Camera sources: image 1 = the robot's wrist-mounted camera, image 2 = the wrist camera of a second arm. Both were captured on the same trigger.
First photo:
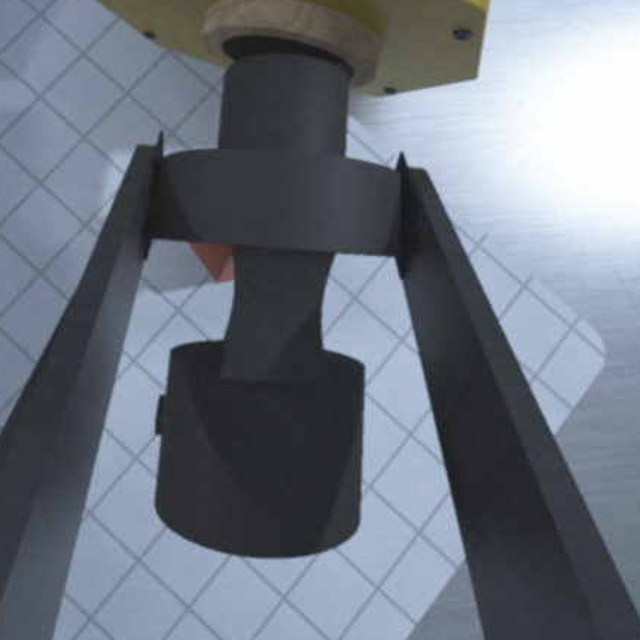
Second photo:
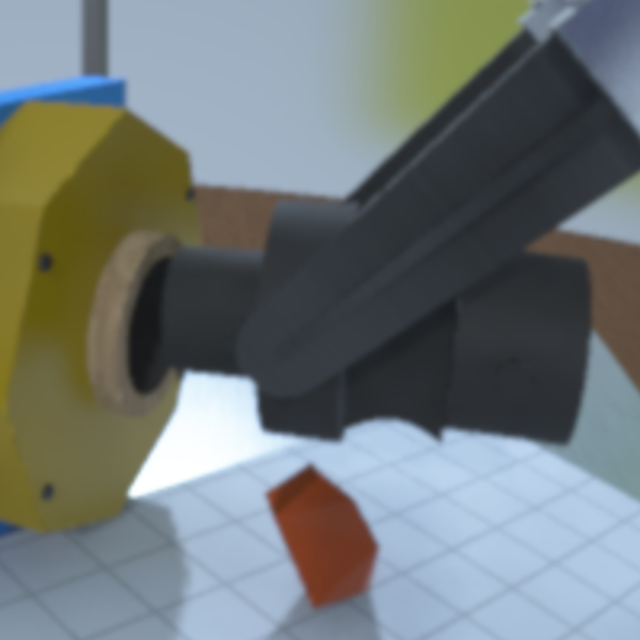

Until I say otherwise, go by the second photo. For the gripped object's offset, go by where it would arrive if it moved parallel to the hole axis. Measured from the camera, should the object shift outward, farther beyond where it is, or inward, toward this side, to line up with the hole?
Outward
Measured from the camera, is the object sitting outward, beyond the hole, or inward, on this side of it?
Inward
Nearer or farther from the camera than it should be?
nearer
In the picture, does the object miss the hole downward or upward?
It misses upward in the picture.
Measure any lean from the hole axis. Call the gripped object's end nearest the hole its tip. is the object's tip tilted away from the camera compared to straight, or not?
no
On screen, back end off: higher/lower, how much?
Higher, 6°
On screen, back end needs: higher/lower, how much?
Lower, 6°
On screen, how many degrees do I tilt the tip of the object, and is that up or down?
6°, up
